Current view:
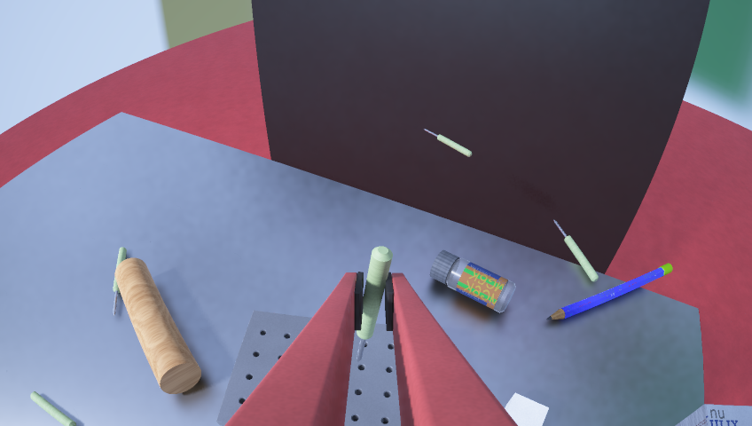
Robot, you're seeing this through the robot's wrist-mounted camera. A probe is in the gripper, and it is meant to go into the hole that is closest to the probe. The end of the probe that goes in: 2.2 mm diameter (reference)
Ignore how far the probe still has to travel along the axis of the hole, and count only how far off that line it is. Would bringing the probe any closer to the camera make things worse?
No
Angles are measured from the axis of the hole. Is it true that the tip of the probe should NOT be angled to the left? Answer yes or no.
yes
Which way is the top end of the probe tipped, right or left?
It's tipped right.
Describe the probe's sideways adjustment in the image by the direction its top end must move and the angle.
Left, 7°
